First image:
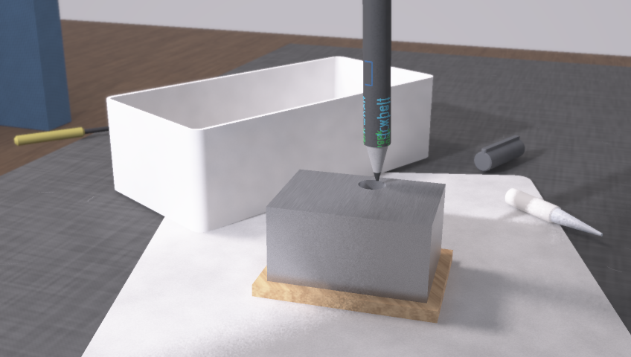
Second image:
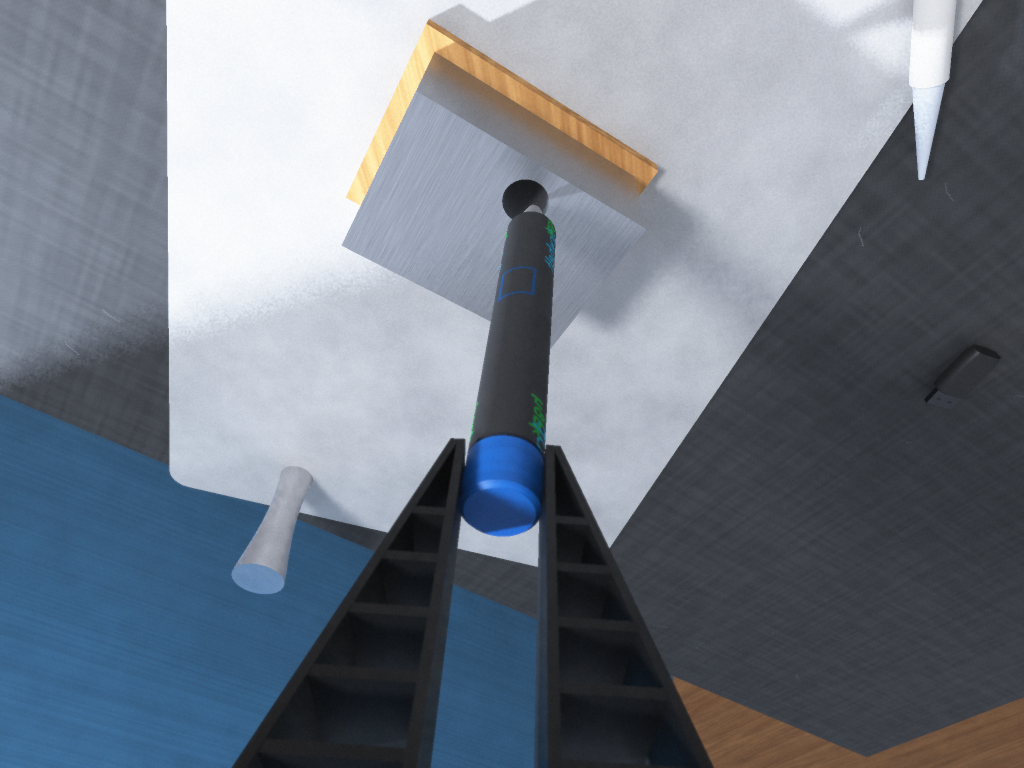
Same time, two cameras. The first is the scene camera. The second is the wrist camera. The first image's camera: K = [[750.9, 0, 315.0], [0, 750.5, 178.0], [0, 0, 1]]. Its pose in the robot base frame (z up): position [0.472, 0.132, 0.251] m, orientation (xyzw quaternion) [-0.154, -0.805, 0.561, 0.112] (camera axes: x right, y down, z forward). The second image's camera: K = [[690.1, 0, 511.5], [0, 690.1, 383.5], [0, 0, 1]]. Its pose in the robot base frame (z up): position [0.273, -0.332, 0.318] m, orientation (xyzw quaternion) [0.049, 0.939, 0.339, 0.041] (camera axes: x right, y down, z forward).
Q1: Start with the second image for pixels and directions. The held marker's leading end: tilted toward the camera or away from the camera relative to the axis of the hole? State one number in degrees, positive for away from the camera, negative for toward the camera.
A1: +1
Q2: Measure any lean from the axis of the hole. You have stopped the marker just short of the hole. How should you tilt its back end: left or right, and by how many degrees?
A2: Right, 2°
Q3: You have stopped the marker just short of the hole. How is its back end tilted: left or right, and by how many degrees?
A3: Left, 2°
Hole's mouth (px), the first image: (372, 184)
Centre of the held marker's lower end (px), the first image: (377, 180)
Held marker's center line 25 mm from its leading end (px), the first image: (377, 139)
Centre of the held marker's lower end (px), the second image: (534, 204)
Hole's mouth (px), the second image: (525, 201)
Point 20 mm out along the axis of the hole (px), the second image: (523, 229)
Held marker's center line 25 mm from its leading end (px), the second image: (530, 238)
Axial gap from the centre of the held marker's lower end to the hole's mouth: 2.1 mm
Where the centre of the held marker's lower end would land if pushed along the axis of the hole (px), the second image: (534, 201)
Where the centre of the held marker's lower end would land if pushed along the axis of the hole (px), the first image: (377, 184)
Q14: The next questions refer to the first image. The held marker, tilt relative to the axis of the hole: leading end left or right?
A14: Right
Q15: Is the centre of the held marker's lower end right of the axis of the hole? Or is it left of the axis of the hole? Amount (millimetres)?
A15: 2.9 mm right
